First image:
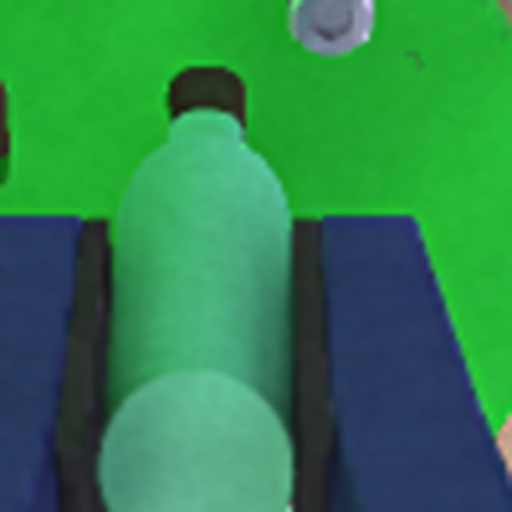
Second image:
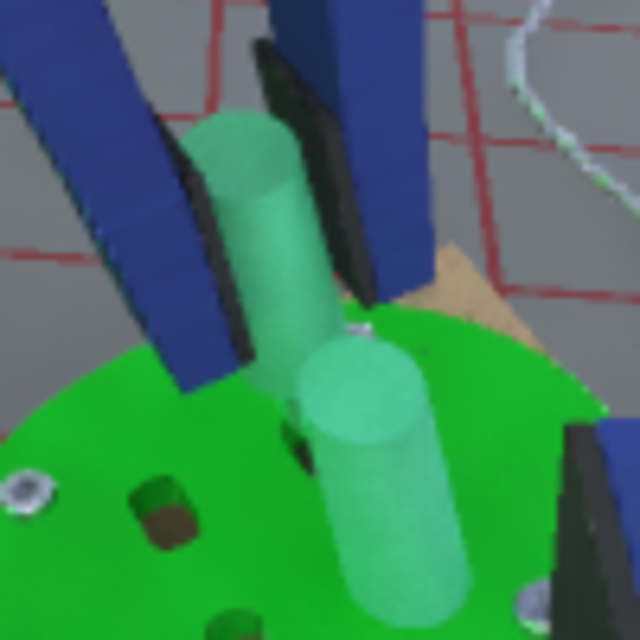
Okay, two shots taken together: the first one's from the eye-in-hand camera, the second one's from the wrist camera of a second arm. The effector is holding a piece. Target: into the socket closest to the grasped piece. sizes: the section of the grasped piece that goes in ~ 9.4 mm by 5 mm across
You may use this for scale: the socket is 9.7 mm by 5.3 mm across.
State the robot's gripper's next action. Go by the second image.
It's lined up and straight, so guide it straight in.
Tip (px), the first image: (206, 170)
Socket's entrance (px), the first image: (207, 130)
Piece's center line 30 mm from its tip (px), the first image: (196, 466)
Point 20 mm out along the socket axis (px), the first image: (202, 300)
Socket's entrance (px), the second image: (316, 442)
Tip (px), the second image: (306, 403)
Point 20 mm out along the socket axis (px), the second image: (274, 289)
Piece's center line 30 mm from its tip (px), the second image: (238, 159)
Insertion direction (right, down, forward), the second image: [0.21, 0.72, 0.66]
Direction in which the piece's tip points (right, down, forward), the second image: [0.21, 0.72, 0.66]
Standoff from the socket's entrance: 0.5 cm
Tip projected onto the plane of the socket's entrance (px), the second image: (316, 442)
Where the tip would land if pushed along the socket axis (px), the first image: (207, 130)
